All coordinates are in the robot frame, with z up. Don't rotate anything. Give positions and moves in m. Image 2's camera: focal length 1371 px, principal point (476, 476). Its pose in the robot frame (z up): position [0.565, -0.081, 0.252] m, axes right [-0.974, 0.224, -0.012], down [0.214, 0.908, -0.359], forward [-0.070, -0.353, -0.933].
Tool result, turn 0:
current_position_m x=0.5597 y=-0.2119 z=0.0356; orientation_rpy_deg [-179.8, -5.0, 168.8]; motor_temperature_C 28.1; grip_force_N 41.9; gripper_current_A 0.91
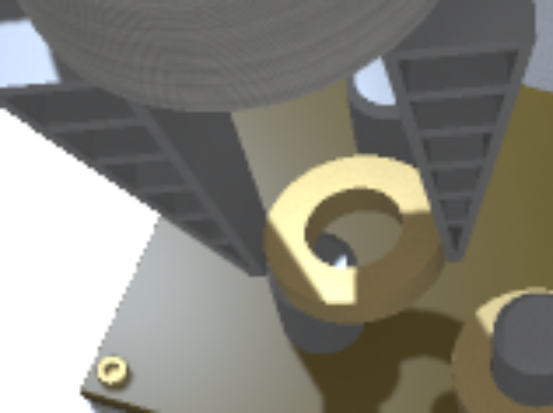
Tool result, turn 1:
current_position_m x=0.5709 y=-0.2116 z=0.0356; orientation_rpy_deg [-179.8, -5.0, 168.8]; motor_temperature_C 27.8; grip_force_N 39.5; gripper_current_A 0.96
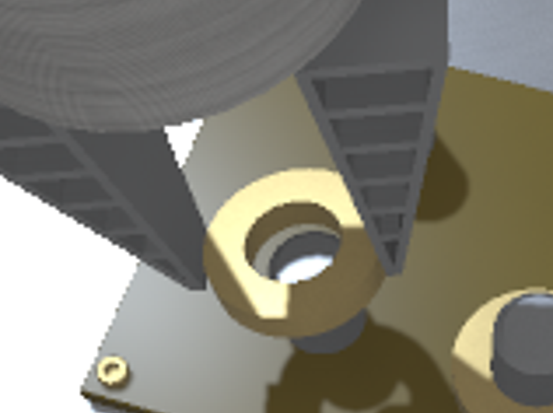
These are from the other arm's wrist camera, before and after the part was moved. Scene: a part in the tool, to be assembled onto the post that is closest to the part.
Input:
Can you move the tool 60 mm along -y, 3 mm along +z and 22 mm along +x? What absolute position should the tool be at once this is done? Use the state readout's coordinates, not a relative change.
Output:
x=0.5929 y=-0.2716 z=0.0386

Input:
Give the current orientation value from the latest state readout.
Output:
[-179.8, -5.0, 168.8]
